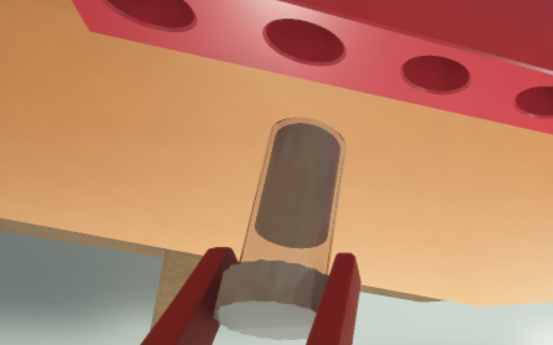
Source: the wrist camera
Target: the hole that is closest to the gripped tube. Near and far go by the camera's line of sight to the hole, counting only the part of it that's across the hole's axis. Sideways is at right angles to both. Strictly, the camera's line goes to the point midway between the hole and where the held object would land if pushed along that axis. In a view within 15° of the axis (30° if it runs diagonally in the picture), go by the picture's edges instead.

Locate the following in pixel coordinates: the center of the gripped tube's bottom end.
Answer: (309, 139)
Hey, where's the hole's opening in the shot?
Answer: (305, 44)
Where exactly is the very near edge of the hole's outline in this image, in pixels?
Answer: (307, 23)
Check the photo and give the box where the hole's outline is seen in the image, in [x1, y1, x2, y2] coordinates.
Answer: [265, 20, 343, 64]
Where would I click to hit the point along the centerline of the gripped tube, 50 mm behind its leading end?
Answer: (279, 297)
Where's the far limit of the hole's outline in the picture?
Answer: (303, 62)
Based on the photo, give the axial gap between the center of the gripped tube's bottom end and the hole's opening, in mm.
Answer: 30 mm
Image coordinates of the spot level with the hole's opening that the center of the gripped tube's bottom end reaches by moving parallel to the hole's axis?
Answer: (321, 49)
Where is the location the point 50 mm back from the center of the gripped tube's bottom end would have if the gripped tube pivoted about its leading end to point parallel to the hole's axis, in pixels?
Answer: (286, 310)
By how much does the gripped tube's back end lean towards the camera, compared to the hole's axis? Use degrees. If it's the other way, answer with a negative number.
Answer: 16
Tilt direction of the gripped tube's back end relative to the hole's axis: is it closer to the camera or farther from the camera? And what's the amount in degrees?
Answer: Closer, 16 degrees
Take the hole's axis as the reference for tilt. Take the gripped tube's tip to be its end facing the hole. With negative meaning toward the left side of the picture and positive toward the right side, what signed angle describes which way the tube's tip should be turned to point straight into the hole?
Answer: -3°
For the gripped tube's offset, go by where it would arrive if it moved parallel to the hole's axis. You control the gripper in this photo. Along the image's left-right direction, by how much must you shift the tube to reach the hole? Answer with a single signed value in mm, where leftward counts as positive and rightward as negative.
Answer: +5 mm
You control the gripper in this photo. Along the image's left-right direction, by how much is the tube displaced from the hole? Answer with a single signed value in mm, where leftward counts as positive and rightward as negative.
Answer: -5 mm
